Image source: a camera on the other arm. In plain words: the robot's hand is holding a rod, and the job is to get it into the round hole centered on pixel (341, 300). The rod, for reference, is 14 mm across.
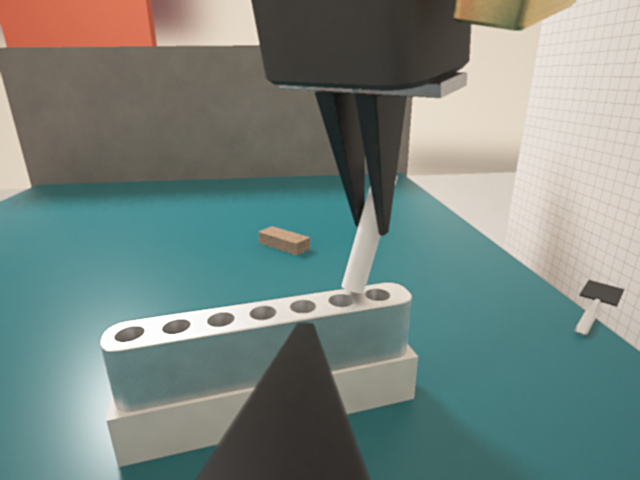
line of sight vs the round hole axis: 60°
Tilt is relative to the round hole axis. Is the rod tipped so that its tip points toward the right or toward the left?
Its tip points toward the left.
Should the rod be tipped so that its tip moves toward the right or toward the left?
Its tip should move toward the right.
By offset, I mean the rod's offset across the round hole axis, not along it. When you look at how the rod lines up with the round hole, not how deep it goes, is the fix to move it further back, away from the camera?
No
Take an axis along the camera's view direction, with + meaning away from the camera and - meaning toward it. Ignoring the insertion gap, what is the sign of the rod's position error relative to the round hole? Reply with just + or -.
+
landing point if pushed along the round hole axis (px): (352, 294)
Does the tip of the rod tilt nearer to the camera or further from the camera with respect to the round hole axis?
nearer
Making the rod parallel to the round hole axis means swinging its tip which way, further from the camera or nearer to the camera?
further
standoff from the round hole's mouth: 3.9 mm
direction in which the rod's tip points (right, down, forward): [-0.26, 0.96, 0.13]
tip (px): (352, 288)
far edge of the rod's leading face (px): (351, 286)
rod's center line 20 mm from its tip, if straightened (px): (353, 259)
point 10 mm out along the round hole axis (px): (341, 285)
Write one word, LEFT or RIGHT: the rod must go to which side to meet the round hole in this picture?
LEFT
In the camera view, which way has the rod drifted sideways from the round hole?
To the right
